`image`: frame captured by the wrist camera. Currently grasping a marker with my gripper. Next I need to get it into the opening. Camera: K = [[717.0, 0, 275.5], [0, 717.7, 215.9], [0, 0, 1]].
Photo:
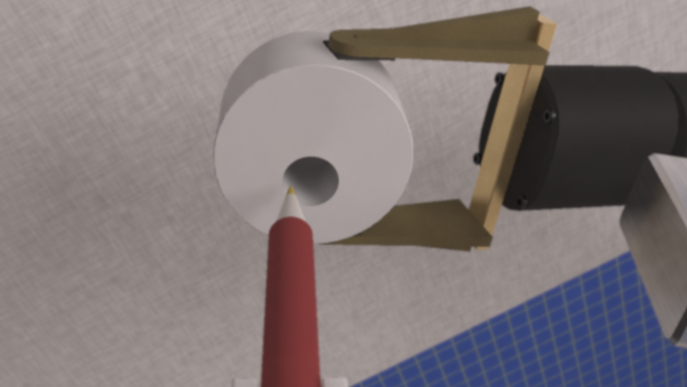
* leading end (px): (290, 187)
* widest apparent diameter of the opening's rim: 57 px
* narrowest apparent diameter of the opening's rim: 50 px
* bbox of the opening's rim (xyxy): [282, 156, 338, 206]
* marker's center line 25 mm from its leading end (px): (290, 225)
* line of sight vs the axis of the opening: 28.8°

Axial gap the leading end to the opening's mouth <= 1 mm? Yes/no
no
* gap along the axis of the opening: 4.0 mm
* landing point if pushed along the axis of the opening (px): (290, 182)
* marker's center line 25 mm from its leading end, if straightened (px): (291, 228)

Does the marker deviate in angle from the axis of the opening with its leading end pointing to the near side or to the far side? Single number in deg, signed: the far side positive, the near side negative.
2.3

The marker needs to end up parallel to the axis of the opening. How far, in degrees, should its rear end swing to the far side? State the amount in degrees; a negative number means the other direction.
2.3

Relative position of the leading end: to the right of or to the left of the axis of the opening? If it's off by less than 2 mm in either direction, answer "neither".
left
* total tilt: 2.3°
